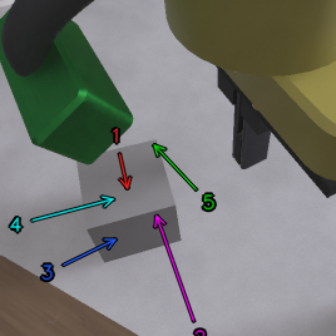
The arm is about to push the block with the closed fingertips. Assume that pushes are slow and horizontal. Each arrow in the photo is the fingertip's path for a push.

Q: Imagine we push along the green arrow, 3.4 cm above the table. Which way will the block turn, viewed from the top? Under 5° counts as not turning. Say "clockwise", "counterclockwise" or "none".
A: counterclockwise
